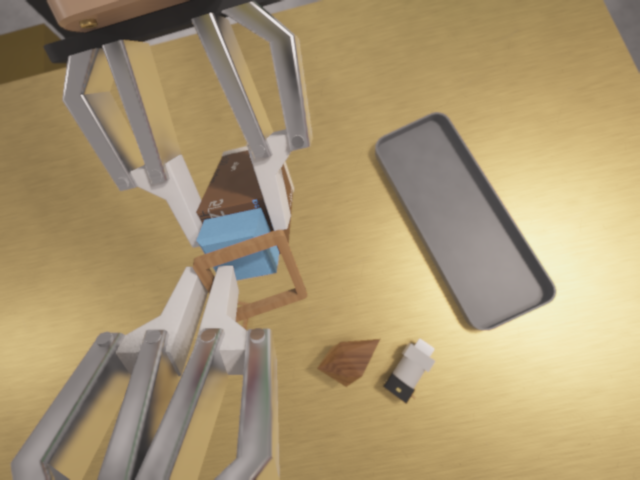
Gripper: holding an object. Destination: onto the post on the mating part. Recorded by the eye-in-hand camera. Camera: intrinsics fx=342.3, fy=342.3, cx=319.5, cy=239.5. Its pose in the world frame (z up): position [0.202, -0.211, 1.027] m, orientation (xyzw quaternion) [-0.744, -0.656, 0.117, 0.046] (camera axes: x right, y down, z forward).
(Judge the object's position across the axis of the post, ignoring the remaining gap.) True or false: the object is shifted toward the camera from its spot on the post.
False

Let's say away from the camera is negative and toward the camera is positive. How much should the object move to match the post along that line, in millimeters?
+2 mm

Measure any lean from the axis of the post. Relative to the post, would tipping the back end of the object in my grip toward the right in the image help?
No

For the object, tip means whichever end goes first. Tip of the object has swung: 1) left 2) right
1

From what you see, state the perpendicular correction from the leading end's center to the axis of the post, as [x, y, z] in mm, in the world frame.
[-3.2, -6.2, 4.1]

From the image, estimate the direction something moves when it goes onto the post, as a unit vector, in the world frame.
[-0.79, 0.00, -0.61]

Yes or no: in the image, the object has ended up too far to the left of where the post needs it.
No

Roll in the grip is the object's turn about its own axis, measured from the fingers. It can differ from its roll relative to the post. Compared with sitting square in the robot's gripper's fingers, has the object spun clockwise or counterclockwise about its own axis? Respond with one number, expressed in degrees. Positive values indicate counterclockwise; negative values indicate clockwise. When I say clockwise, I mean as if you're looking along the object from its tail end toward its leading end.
13

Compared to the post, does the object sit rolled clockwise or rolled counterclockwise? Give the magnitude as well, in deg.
0°

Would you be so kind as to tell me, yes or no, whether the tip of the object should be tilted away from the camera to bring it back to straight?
No

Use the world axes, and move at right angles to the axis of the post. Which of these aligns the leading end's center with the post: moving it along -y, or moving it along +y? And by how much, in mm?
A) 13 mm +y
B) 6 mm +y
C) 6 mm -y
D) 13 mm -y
C

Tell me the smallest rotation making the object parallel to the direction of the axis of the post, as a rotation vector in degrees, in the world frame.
[7, 1, -9]

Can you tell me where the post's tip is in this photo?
(237, 260)

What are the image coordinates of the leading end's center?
(253, 275)

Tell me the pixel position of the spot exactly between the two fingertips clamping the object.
(213, 279)

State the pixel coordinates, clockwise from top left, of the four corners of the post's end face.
(201, 246), (252, 235), (270, 273), (223, 282)

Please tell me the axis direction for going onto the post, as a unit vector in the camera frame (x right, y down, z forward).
[-0.02, -0.63, 0.78]

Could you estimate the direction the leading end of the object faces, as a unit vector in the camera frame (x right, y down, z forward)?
[-0.22, -0.57, 0.79]

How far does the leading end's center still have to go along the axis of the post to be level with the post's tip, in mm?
5 mm

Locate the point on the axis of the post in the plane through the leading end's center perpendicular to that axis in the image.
(235, 268)

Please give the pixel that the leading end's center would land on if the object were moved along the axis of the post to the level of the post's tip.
(255, 267)
